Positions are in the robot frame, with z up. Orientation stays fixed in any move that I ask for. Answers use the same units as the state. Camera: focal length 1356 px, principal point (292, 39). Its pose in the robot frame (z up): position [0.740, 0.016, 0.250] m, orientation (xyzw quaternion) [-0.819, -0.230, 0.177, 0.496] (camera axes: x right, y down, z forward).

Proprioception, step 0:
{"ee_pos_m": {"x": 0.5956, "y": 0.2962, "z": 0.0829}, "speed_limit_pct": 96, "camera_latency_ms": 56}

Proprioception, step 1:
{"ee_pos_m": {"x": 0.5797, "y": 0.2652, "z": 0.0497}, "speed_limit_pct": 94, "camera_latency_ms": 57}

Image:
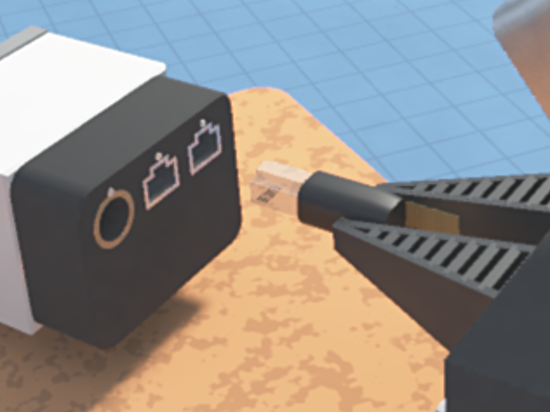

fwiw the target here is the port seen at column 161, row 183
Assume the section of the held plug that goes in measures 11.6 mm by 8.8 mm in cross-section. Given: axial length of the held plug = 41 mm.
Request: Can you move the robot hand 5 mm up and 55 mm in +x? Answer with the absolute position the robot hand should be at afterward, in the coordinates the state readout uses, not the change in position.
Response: {"x": 0.6347, "y": 0.2652, "z": 0.0547}
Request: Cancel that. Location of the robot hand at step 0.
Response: {"x": 0.5956, "y": 0.2962, "z": 0.0829}
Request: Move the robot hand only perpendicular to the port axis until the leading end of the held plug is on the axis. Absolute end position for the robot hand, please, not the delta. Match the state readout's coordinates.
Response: {"x": 0.5797, "y": 0.2524, "z": 0.0491}
